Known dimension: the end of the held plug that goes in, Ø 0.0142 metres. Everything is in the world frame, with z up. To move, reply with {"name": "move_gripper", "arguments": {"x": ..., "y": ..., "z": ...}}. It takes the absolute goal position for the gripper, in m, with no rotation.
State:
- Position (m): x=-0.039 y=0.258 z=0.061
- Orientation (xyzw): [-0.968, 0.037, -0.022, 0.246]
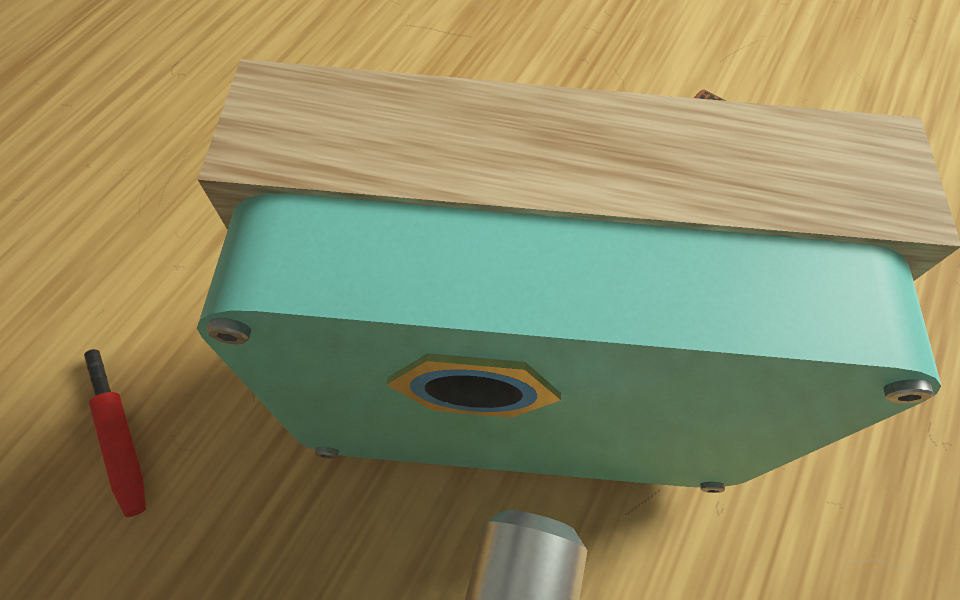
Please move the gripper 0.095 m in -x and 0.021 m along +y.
{"name": "move_gripper", "arguments": {"x": -0.134, "y": 0.279, "z": 0.061}}
